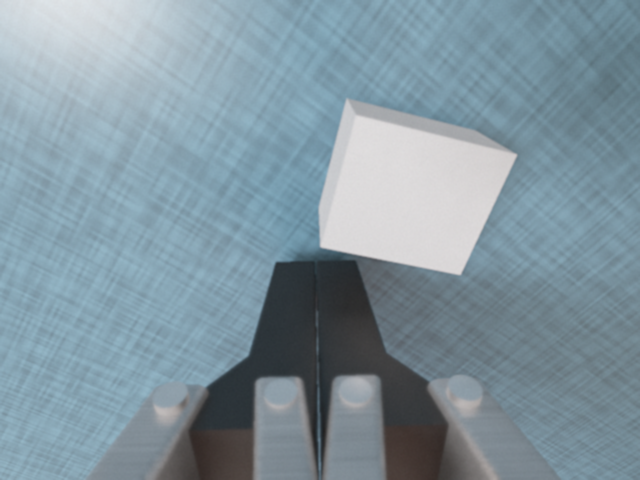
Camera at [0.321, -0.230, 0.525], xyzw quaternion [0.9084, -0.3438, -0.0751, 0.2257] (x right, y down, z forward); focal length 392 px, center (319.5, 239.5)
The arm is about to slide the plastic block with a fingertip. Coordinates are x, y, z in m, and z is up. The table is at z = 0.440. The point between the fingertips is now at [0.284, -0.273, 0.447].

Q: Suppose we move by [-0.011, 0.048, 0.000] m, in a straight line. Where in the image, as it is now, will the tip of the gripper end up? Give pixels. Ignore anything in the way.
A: [124, 188]

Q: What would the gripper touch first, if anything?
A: Nothing
